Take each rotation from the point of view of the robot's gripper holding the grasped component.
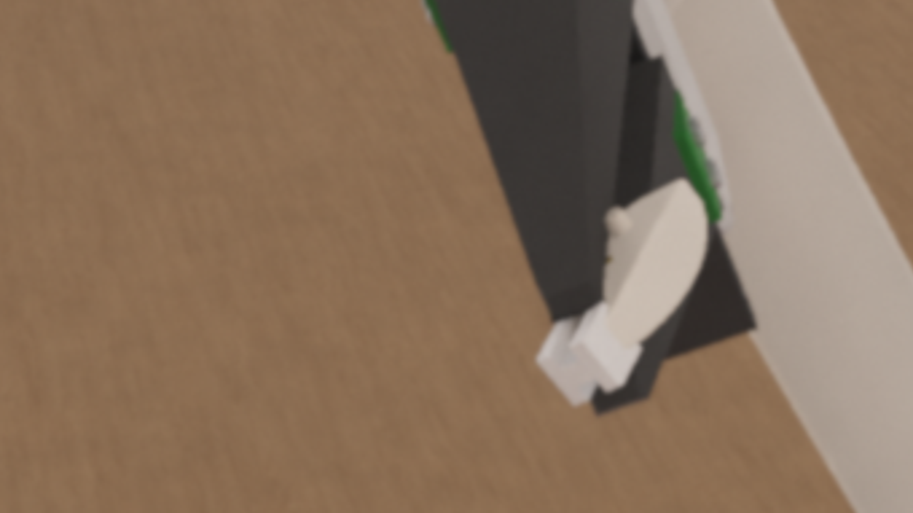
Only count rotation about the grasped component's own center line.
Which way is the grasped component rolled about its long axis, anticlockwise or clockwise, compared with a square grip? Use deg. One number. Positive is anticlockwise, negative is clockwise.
-17
